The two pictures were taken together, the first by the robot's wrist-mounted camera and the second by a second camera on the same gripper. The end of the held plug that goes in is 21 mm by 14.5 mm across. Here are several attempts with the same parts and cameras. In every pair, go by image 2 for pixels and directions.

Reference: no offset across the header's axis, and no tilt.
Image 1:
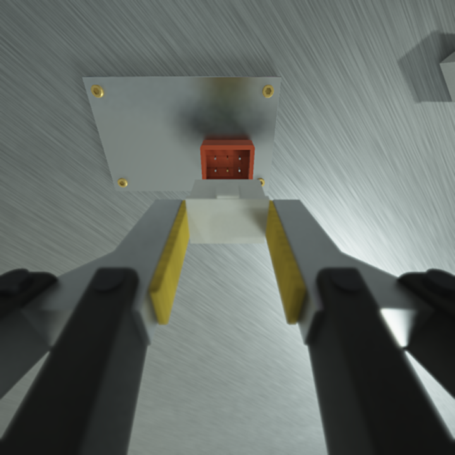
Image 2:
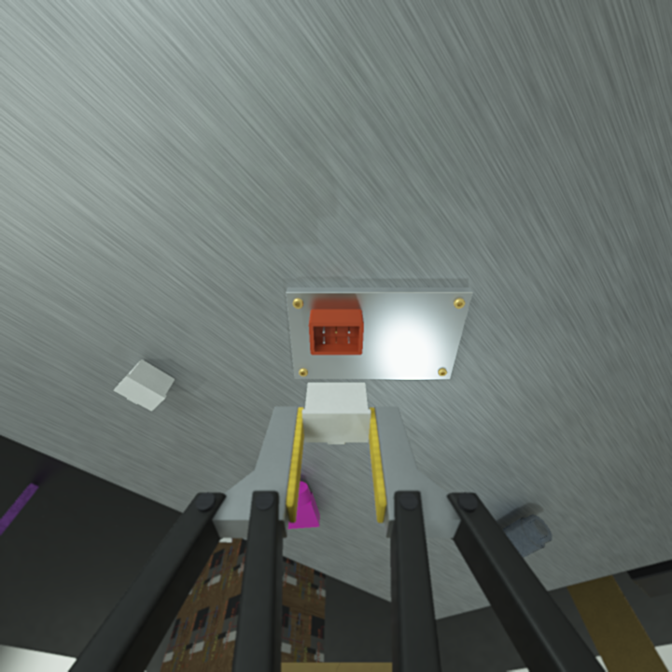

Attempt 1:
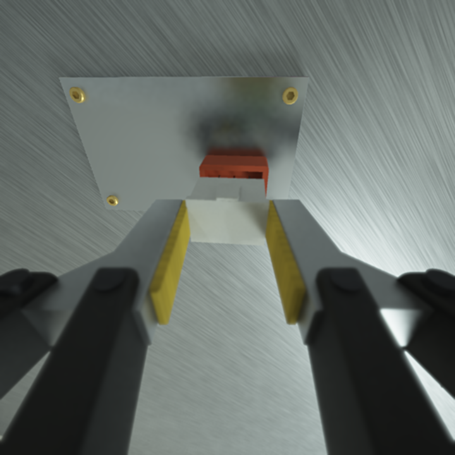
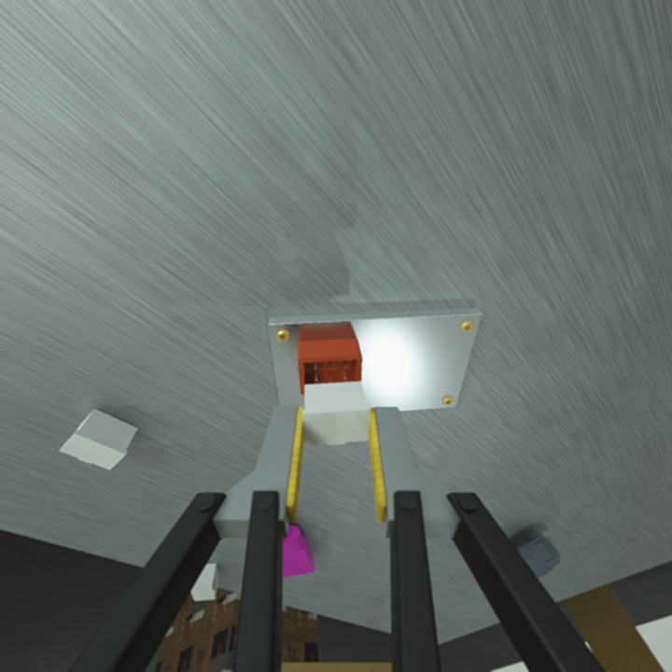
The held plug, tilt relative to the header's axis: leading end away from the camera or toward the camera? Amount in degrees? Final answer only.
Away, 3 deg
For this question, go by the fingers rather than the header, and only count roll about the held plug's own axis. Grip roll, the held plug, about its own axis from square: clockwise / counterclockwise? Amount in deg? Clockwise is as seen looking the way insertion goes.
0 deg
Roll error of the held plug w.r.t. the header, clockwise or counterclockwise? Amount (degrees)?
0 deg
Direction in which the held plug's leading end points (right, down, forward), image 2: [-0.09, -0.51, 0.85]

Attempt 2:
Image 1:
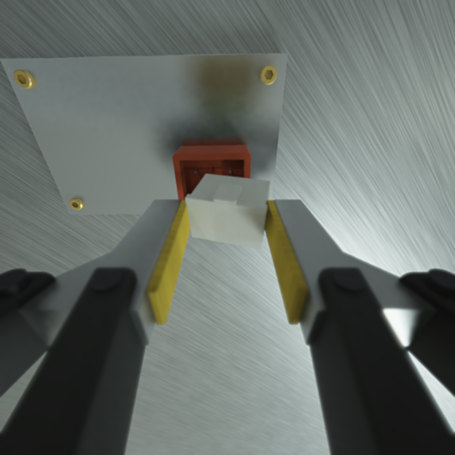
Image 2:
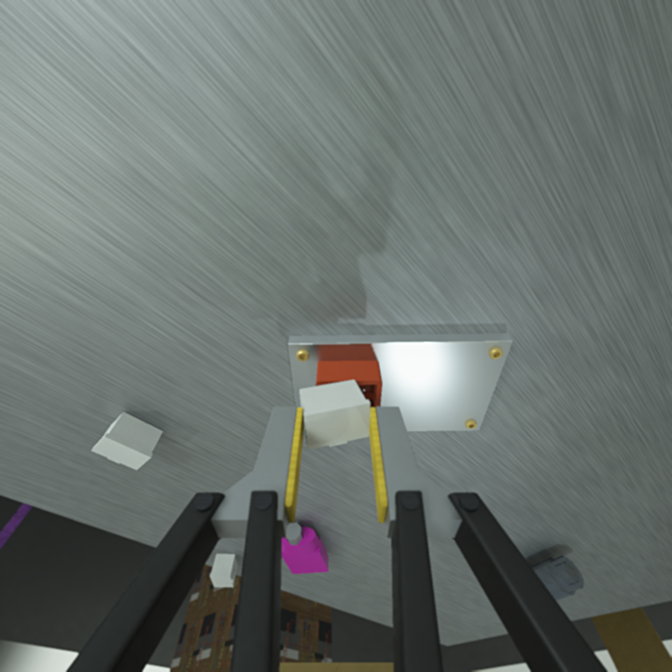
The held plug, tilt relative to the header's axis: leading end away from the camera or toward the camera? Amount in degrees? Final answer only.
Away, 9 deg
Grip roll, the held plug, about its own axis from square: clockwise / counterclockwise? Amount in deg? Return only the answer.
Counterclockwise, 1 deg
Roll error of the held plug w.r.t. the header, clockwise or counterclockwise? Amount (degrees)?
Clockwise, 1 deg
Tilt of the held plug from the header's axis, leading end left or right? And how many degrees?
Left, 15 deg
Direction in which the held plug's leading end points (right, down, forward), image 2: [-0.26, -0.43, 0.87]

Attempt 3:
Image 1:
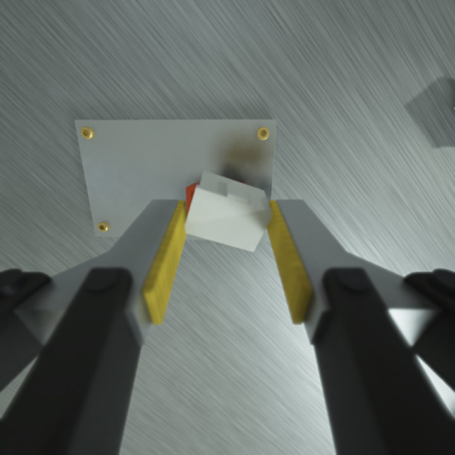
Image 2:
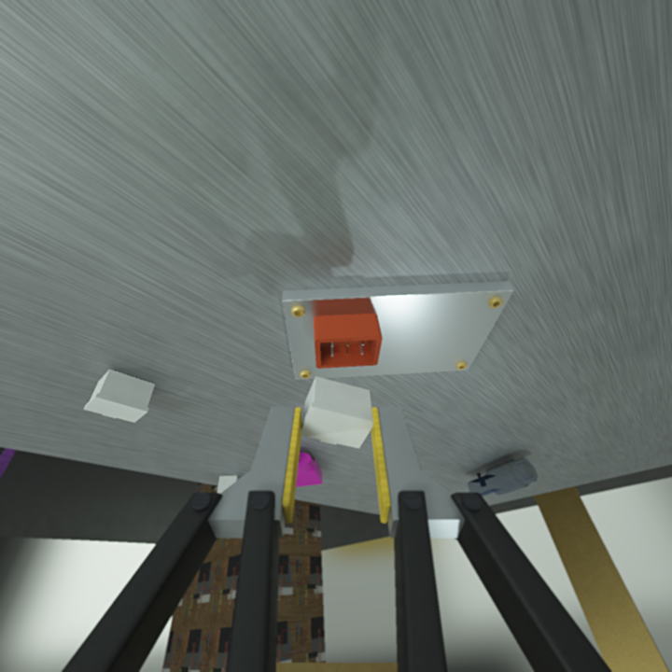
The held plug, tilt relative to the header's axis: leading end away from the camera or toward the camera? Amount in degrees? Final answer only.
Away, 16 deg
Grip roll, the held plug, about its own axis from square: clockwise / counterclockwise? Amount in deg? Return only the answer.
Clockwise, 19 deg
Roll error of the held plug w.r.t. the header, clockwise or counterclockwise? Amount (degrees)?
Clockwise, 19 deg
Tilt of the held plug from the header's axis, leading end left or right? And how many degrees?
Right, 3 deg
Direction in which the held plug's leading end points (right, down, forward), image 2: [0.00, -0.57, 0.82]
